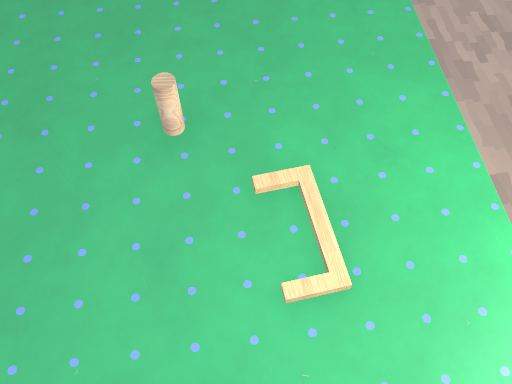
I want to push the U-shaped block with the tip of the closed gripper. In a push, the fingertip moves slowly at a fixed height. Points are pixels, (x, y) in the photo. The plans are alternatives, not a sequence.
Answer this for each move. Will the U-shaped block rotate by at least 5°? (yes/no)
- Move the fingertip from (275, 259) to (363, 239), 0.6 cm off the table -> yes
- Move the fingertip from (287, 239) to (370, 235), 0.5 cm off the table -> yes
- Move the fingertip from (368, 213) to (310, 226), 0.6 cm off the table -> no
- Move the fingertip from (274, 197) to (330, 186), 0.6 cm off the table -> yes
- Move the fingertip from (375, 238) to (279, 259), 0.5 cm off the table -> yes
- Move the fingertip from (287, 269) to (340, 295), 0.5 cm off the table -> yes
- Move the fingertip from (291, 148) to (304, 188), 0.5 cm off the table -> no
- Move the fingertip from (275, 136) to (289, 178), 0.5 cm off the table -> no
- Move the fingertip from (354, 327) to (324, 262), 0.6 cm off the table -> no
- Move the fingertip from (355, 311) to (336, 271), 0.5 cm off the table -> no
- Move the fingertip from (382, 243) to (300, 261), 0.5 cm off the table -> yes
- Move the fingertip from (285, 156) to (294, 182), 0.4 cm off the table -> no
